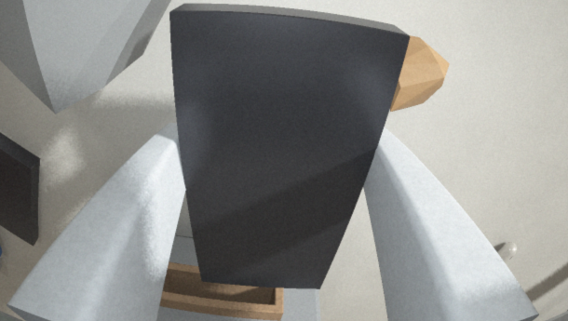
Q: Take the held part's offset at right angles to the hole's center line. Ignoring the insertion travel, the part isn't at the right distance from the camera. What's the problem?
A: It's too close to the camera.

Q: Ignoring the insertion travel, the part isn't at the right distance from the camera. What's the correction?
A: Move it farther from the camera.

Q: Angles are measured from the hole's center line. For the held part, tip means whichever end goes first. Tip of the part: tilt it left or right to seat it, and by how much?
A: Left by 2°

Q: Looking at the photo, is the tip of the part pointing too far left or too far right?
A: It's pointing too far right.

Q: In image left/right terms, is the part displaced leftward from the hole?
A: No

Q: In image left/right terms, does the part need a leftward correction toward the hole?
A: Yes
